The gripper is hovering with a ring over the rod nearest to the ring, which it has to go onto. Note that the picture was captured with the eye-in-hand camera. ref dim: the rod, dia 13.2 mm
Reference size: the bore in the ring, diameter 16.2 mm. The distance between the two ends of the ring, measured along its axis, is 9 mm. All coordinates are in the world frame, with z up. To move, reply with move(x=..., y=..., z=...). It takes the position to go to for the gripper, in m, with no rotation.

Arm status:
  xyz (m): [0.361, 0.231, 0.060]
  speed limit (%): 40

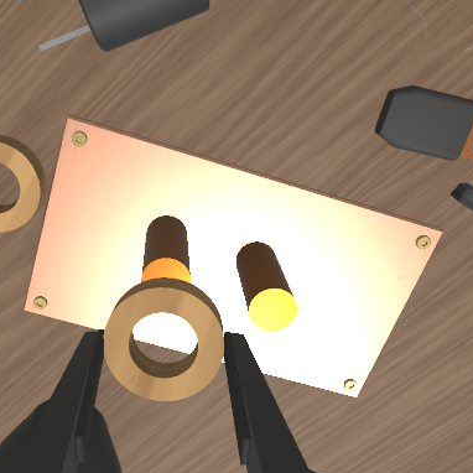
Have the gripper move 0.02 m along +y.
move(x=0.361, y=0.251, z=0.060)
